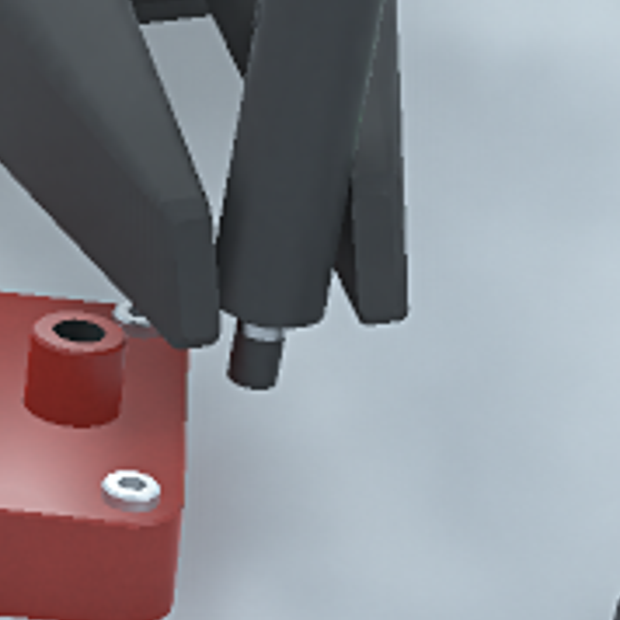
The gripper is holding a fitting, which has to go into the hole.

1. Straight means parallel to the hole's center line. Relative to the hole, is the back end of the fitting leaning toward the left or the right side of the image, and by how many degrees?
Toward the right side, 4 degrees
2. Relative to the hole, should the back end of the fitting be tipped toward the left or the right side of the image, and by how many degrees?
Toward the left side, 4 degrees
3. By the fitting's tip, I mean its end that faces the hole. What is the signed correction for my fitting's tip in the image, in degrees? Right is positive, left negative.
4°
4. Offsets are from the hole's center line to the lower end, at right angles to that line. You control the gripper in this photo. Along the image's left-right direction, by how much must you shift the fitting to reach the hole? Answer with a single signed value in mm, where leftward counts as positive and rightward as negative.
+18 mm
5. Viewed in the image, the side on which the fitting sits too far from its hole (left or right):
Right
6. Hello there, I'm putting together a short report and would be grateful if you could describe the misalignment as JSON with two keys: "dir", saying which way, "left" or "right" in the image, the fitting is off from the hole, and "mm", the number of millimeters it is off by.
{"dir": "right", "mm": 18}
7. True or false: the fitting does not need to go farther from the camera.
False
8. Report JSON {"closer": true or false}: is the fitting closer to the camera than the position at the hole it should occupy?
{"closer": true}
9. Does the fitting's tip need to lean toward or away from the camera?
It needs to lean away from the camera.
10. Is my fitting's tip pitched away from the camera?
No.
